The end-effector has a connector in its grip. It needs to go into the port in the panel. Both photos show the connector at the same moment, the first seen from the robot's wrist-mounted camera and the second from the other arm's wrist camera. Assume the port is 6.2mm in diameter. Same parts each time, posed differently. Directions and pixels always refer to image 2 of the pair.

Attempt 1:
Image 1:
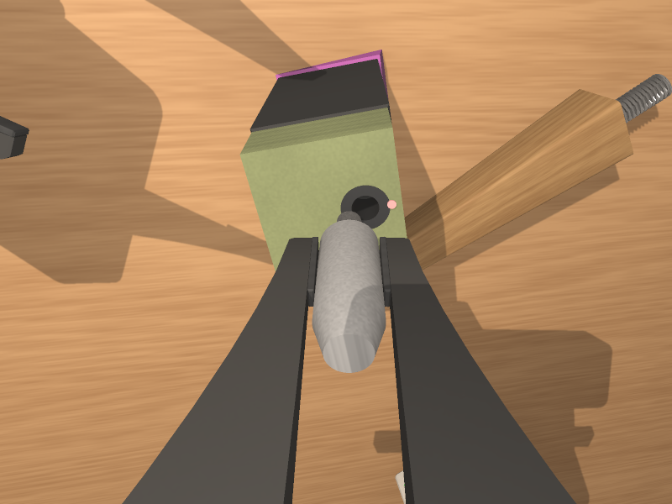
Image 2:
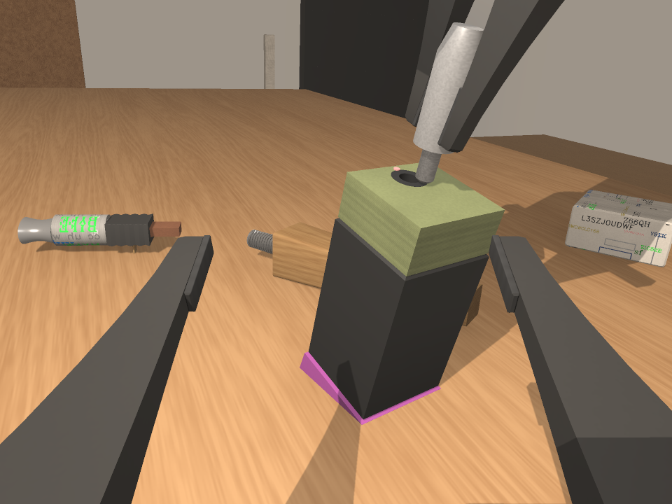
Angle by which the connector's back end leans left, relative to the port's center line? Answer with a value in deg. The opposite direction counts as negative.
0

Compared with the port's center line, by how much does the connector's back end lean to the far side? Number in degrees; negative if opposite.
0

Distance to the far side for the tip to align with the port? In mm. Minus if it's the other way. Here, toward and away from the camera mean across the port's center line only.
1.3
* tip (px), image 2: x=423, y=180
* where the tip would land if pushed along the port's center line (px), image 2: x=422, y=183

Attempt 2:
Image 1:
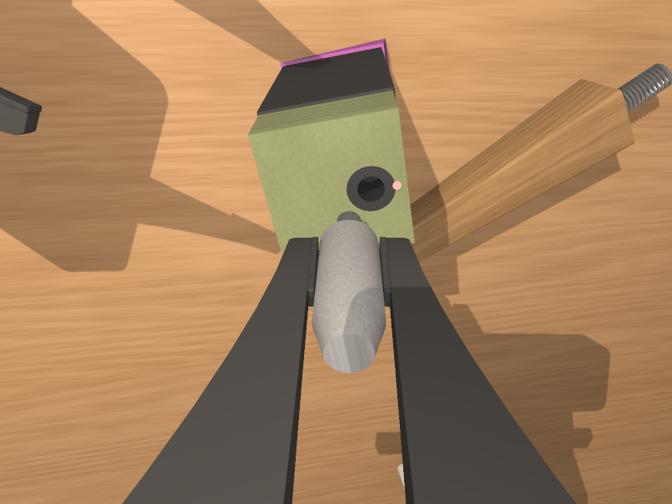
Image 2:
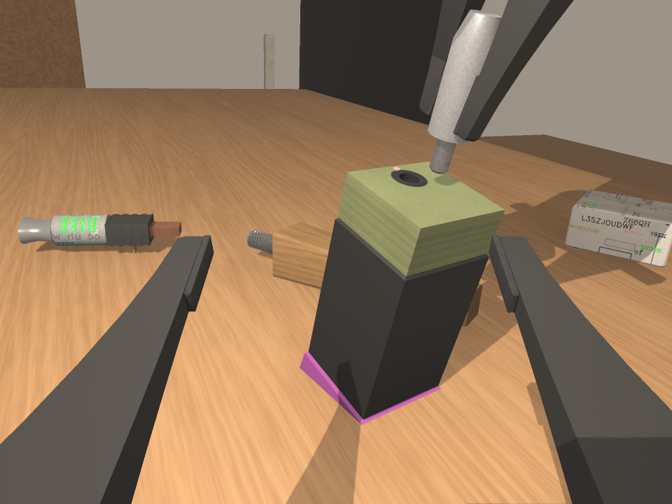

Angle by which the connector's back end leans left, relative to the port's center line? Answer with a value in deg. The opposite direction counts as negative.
0

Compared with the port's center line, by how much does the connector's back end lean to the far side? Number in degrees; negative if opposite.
0

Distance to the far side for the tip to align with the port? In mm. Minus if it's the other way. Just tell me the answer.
0.4
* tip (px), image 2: x=437, y=171
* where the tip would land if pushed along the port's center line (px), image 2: x=433, y=185

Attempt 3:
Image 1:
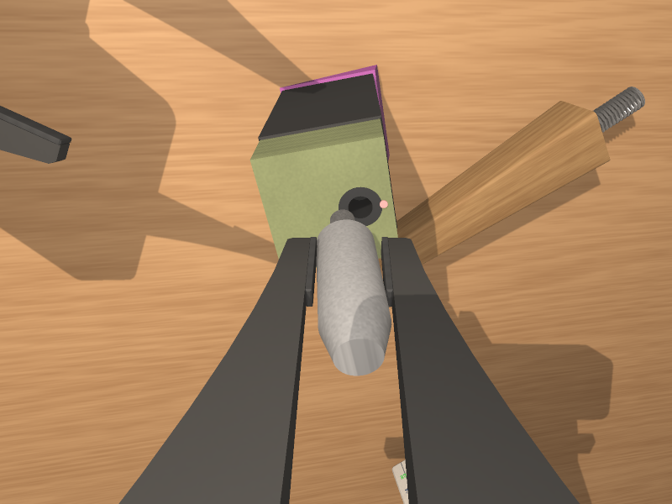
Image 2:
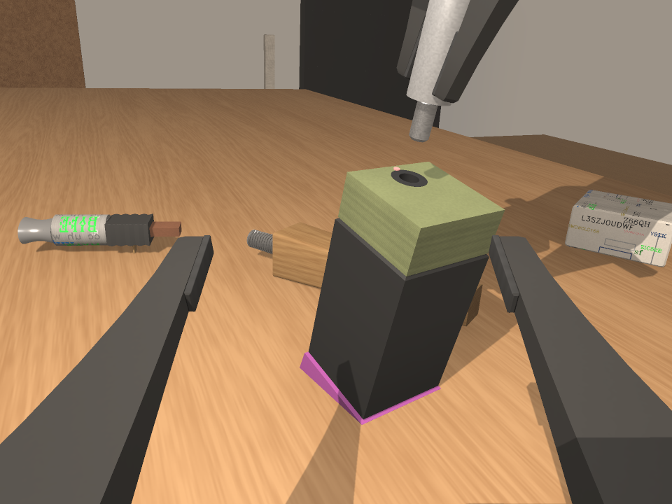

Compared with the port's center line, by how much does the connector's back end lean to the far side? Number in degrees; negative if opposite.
5

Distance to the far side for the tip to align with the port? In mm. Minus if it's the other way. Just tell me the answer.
5.9
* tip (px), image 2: x=418, y=139
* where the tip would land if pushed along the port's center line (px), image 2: x=405, y=185

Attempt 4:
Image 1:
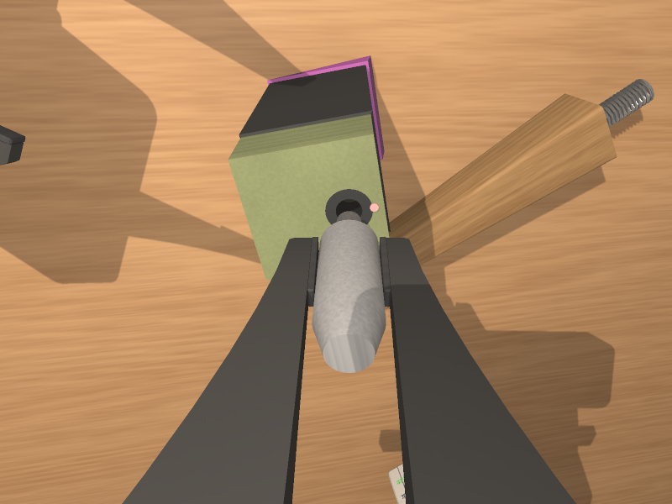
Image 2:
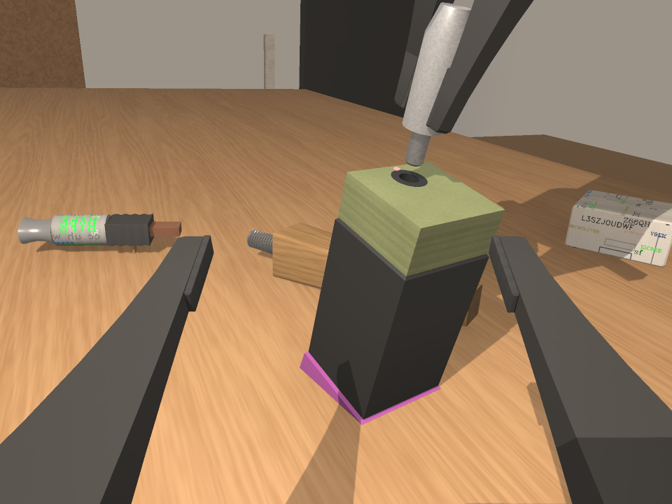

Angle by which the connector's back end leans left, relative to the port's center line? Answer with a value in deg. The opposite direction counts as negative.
0

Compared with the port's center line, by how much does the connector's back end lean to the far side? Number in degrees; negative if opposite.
0

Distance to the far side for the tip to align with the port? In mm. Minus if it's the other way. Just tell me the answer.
0.0
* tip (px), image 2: x=413, y=163
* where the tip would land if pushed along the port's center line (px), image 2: x=409, y=178
